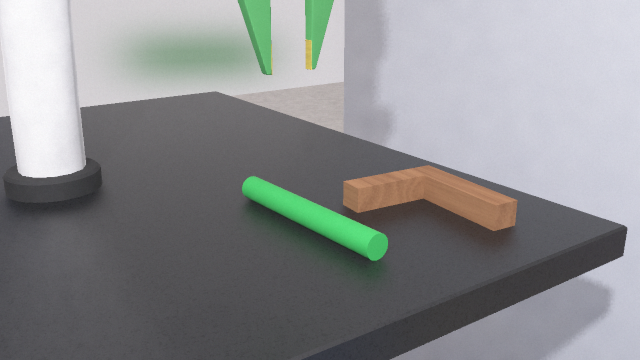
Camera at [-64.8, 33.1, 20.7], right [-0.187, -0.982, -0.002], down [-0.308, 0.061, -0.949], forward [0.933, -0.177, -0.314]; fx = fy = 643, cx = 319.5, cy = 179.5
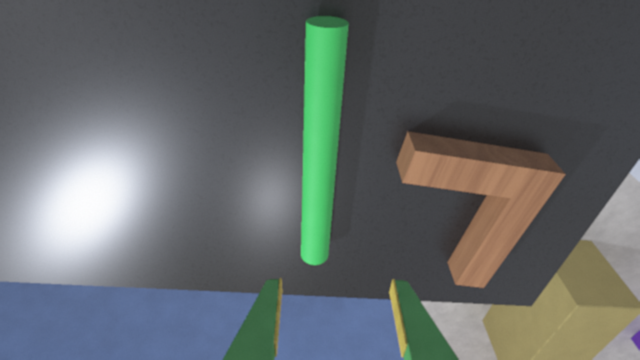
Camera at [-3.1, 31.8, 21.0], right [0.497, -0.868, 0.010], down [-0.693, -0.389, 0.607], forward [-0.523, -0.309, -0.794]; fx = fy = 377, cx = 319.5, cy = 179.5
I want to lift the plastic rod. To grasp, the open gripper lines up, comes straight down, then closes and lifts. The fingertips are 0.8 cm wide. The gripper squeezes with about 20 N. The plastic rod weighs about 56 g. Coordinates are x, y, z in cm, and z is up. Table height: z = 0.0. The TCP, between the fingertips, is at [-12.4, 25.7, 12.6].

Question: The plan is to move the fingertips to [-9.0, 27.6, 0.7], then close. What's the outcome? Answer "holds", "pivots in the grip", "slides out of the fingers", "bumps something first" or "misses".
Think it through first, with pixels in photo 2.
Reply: Open fingertips: [294, 58] and [365, 60]
Their height above the table: 0.7 cm
Way in: clear.
The fingers overlap it by 1.5 cm from their tips.
Width at the pads: 2.1 cm
Once gripped, the pads press on it head-on.
Weight: about 56 g
Center of mass: [319, 163], 6.6 cm horizontally from the middle of where it's gripped
The pads can hold that.
Answer: holds

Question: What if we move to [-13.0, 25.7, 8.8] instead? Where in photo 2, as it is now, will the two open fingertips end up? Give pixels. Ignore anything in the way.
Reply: [282, 221] and [369, 222]

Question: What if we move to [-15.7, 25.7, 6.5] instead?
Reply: [261, 223] and [335, 224]

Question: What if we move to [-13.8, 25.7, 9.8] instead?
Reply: [272, 249] and [361, 250]

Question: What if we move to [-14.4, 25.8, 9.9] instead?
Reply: [263, 257] and [351, 258]

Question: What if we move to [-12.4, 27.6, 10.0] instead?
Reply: [241, 214] and [340, 216]

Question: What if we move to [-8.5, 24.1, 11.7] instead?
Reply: [379, 212] and [495, 214]

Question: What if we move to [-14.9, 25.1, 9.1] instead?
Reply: [275, 255] and [358, 256]
